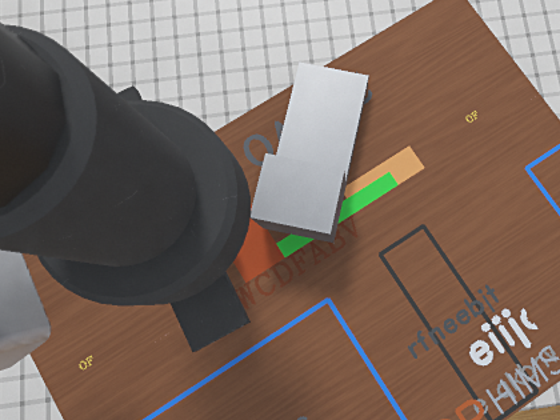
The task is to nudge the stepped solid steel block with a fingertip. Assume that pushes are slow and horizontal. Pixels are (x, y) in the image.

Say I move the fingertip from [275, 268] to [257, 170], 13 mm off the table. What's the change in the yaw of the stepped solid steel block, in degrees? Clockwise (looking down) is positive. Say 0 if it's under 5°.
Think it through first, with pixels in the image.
In the image, it goes mostly up.
The center of mass is at [310, 168].
The push's line passes left of the center of mass.
Pushing up, left of the center of mass, turns it clockwise.
Answer: 39
